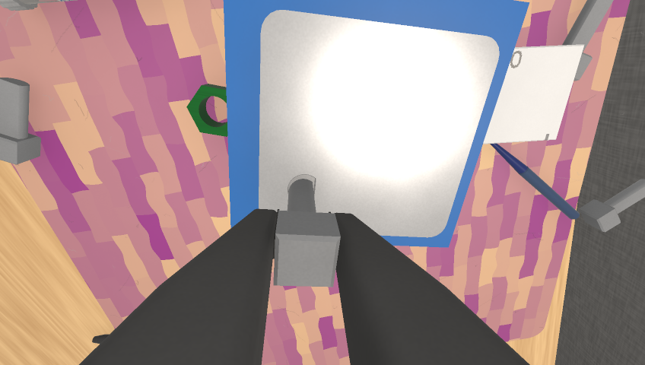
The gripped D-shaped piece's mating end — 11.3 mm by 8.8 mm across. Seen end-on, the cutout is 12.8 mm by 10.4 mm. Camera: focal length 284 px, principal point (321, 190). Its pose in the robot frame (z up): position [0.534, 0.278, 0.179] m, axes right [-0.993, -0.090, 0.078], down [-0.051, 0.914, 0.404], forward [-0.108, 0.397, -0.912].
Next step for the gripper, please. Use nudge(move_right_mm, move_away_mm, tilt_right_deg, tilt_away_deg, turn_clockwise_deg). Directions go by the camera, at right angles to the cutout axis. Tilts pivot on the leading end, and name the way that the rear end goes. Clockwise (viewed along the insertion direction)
nudge(0.5, 0.1, 0, 0, 0)
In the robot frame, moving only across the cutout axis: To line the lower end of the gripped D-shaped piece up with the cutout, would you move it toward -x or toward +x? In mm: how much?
-x, 0.5 mm
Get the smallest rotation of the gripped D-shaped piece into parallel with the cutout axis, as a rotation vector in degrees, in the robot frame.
[0, 0, 0]
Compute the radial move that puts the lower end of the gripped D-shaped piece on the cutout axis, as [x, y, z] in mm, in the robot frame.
[-0.5, 0.0, 0.0]
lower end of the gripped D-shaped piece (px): (303, 192)
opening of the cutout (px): (304, 189)
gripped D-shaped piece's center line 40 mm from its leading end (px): (305, 254)
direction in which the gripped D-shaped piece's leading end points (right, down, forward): [-0.07, -0.40, 0.91]
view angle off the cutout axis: 23.8°
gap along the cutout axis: 2.1 mm
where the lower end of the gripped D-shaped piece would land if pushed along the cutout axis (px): (303, 189)
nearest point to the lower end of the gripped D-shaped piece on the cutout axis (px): (304, 192)
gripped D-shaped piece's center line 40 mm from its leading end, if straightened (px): (306, 254)
